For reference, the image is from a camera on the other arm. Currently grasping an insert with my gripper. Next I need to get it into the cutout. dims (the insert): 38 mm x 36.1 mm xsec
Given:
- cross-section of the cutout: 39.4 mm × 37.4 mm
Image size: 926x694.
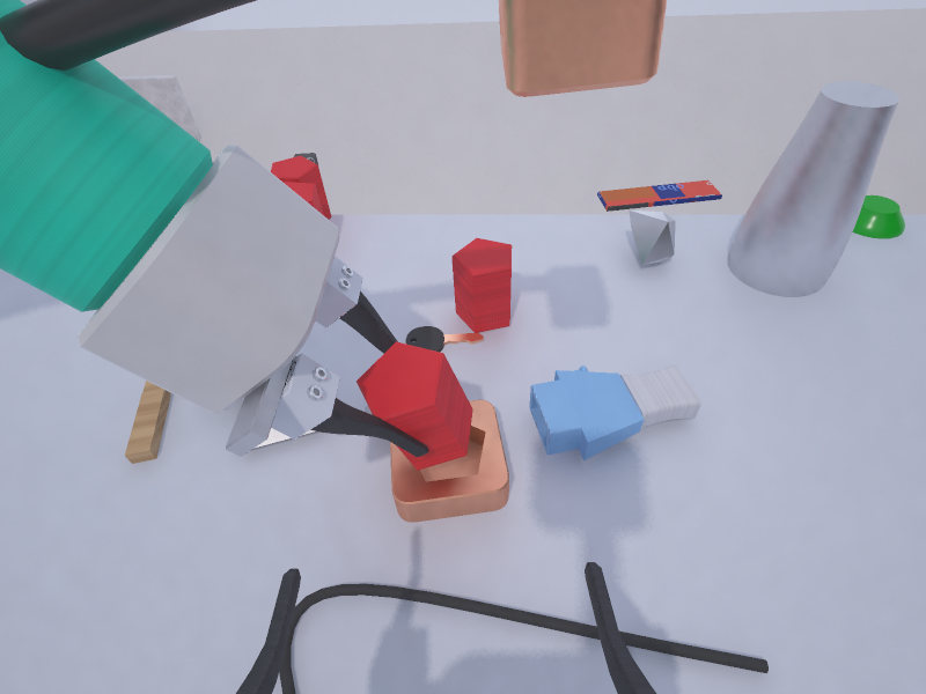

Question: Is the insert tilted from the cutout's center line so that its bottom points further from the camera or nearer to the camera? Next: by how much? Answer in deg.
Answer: 5° further
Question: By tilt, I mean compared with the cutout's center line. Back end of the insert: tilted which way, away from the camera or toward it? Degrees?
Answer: Toward the camera, 5°
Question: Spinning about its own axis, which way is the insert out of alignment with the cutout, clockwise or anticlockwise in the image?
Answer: It's out anticlockwise.
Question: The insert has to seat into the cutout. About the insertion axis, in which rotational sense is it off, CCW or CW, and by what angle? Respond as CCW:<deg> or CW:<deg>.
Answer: CCW:2
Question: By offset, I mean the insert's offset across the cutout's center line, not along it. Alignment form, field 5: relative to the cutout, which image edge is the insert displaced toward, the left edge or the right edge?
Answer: Left edge
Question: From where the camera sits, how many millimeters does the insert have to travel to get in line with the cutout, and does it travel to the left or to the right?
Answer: 4.0 mm, to the right
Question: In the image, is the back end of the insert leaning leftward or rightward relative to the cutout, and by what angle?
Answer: Leftward, 14°
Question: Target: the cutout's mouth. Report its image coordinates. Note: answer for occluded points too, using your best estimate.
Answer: (447, 447)
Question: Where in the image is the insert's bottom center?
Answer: (437, 432)
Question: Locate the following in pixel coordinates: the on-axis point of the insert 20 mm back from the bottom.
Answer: (423, 412)
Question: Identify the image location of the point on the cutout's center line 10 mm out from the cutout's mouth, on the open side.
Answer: (446, 436)
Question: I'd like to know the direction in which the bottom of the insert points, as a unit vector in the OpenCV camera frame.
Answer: [0.27, 0.58, 0.77]
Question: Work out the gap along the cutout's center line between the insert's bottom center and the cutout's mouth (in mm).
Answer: 13.5
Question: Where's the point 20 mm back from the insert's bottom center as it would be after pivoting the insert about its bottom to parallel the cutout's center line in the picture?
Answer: (433, 406)
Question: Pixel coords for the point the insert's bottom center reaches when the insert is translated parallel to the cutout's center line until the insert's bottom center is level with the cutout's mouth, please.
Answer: (439, 448)
